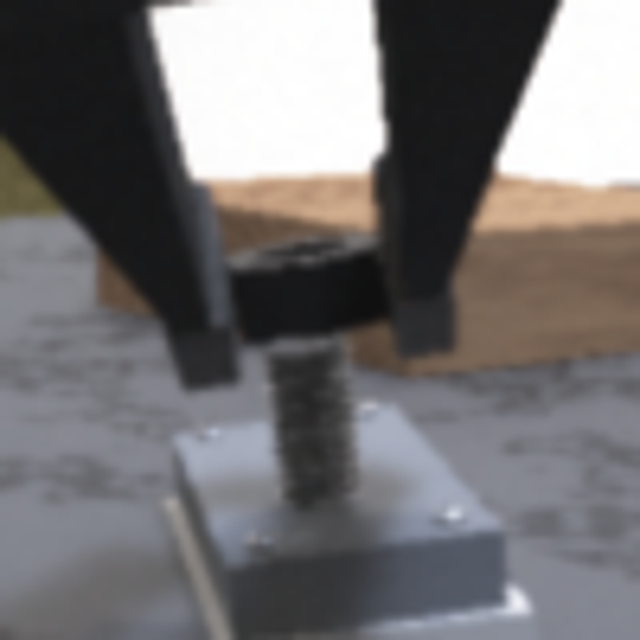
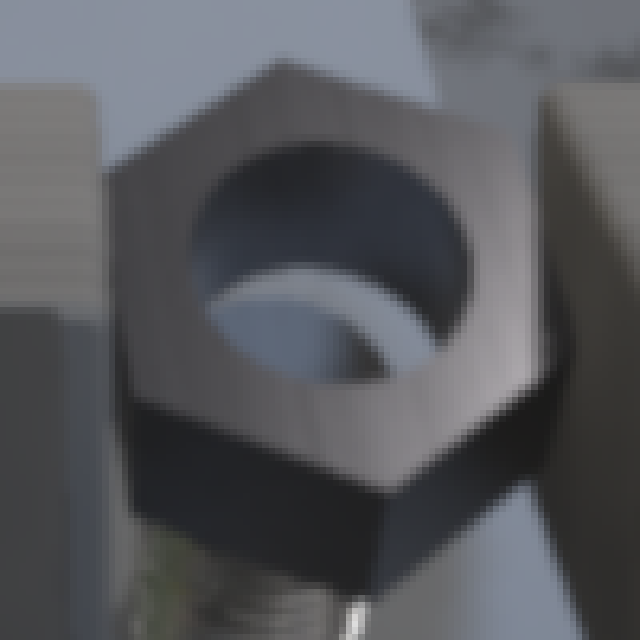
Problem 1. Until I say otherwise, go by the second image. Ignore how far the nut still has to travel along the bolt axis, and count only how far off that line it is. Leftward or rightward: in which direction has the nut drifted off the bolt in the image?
Rightward

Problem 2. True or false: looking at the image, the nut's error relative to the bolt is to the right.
True
